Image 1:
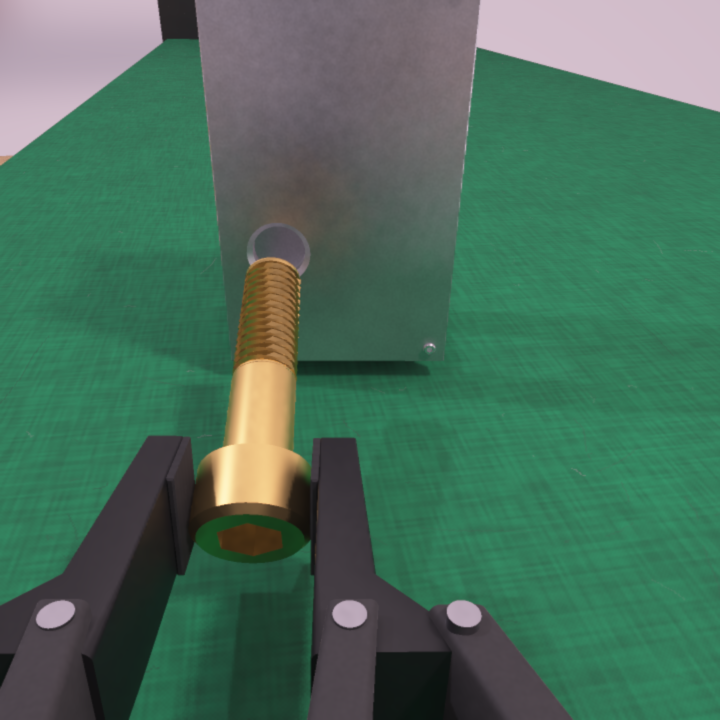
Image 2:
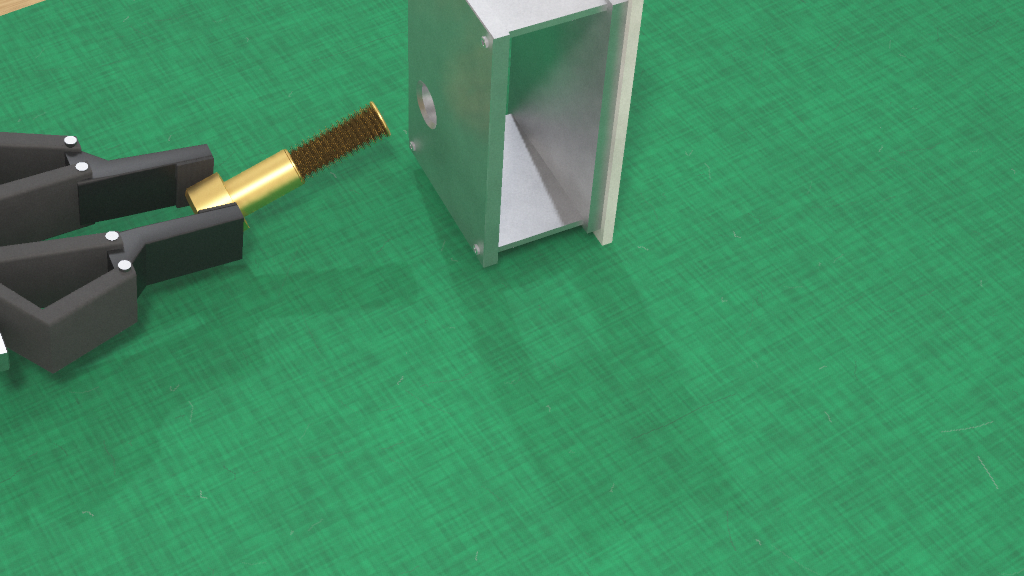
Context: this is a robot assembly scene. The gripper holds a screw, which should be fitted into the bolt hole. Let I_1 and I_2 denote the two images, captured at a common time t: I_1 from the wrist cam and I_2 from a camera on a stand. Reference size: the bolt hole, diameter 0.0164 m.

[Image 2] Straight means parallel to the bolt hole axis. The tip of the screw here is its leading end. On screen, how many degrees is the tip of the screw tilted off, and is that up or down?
12°, up
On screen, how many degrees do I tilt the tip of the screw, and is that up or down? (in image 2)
12°, down
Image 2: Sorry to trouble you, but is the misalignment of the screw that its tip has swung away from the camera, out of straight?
No
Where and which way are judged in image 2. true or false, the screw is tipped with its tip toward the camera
true
